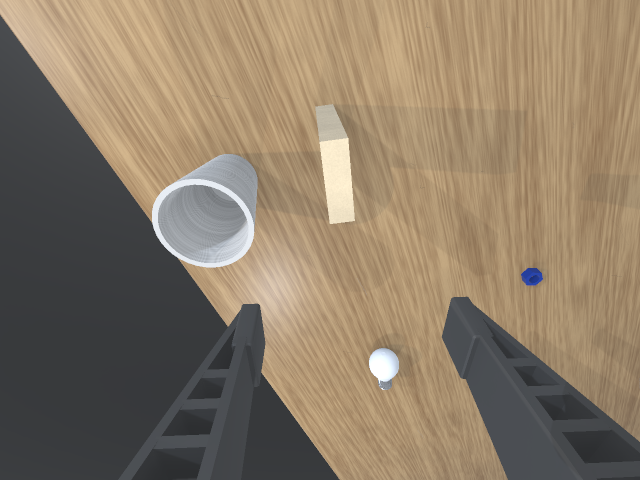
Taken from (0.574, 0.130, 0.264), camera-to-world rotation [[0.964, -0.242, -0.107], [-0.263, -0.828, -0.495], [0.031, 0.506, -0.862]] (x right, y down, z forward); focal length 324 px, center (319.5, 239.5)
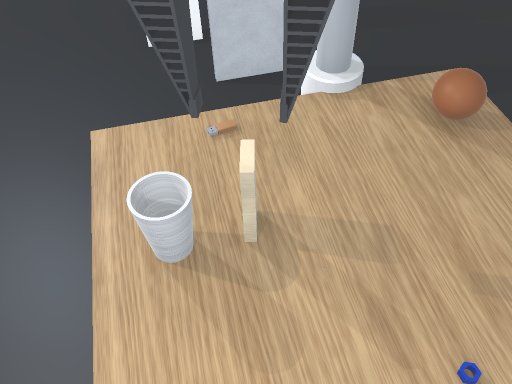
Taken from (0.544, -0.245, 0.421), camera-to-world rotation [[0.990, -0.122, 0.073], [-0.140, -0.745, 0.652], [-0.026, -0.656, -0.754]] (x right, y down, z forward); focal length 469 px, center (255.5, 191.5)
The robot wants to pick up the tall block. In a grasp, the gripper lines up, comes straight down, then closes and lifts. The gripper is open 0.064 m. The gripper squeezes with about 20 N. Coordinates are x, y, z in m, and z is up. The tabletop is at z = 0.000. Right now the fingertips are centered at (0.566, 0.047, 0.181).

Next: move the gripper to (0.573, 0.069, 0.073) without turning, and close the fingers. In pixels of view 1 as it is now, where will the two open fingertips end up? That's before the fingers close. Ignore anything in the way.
(282, 165) and (388, 163)

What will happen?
It's held firmly, and lifts cleanly.

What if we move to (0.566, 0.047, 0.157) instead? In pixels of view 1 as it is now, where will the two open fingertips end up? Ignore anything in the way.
(270, 282) and (424, 277)

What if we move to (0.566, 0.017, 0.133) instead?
(294, 297) and (416, 293)
